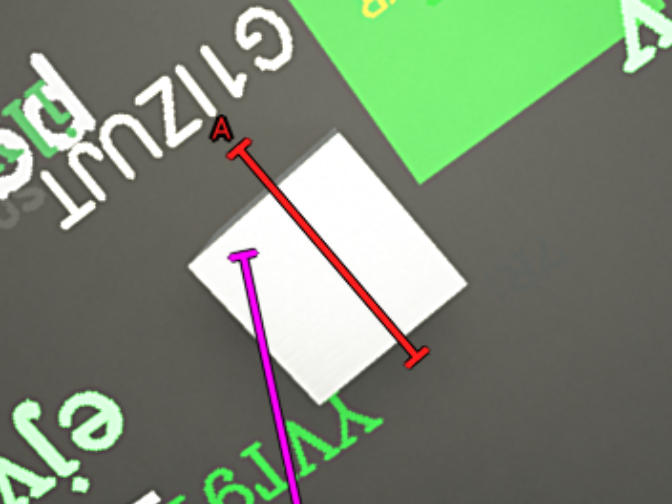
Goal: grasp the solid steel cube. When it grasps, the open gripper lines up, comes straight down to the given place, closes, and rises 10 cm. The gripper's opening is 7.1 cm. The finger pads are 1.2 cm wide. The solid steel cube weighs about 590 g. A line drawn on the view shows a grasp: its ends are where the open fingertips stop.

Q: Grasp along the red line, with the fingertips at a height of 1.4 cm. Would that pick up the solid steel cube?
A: Yes.
